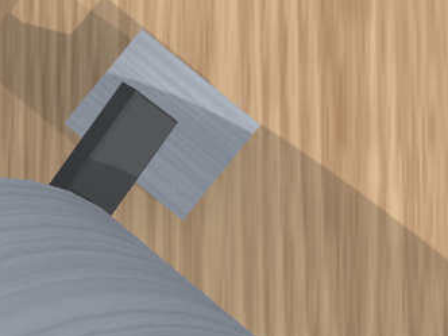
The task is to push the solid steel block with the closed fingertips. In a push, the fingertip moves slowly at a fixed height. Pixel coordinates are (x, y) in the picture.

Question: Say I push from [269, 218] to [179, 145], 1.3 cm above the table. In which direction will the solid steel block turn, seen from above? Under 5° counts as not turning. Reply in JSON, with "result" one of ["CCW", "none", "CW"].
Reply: {"result": "none"}
